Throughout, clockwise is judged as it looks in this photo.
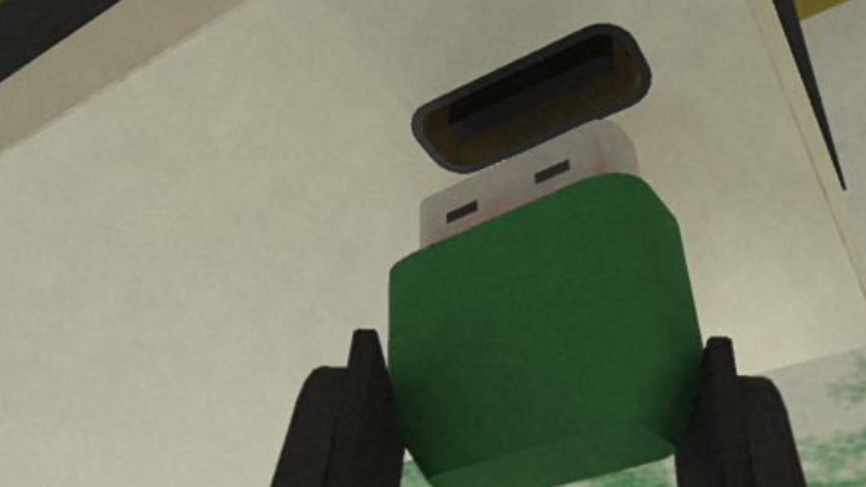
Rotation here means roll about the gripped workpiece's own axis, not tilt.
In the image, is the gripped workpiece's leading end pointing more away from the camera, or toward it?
away

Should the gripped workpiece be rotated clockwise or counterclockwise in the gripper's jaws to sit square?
clockwise

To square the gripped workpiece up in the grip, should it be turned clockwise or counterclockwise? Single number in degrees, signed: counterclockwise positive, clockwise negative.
-31
